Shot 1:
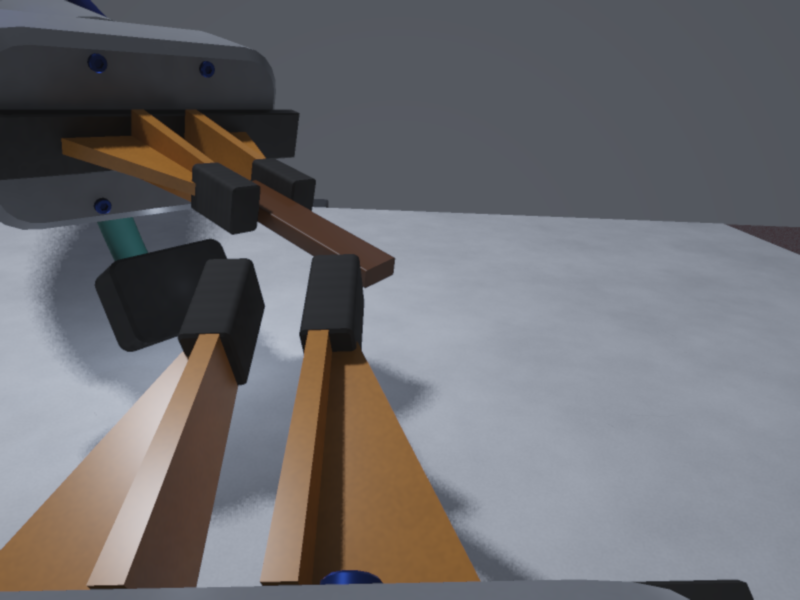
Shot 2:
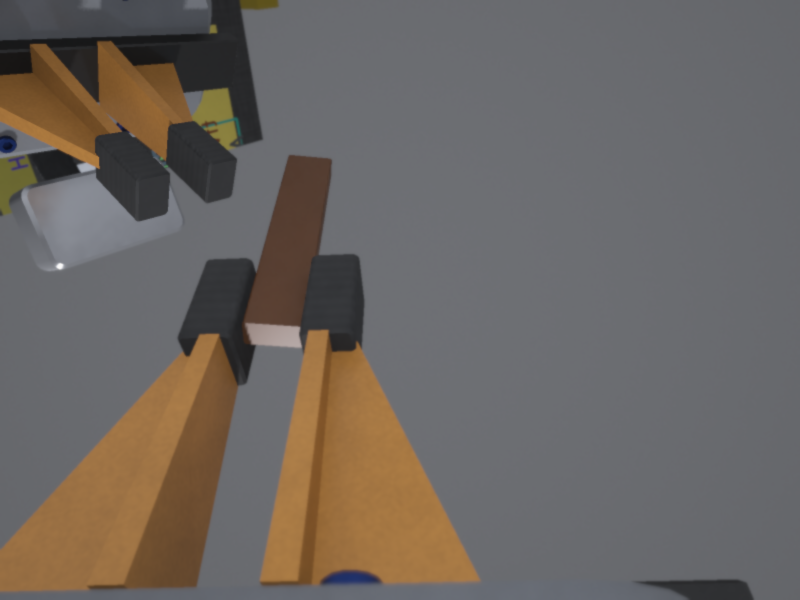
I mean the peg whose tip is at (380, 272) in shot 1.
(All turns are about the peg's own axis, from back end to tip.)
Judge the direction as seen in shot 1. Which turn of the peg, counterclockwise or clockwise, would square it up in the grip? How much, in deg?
Clockwise, 9 degrees
